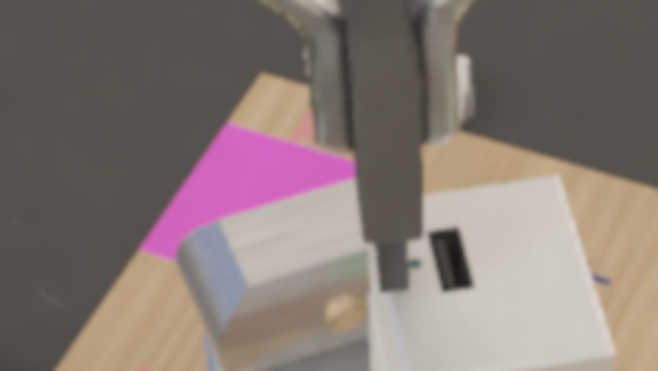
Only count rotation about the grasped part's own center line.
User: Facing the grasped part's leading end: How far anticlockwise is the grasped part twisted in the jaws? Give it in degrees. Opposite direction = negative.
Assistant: 0
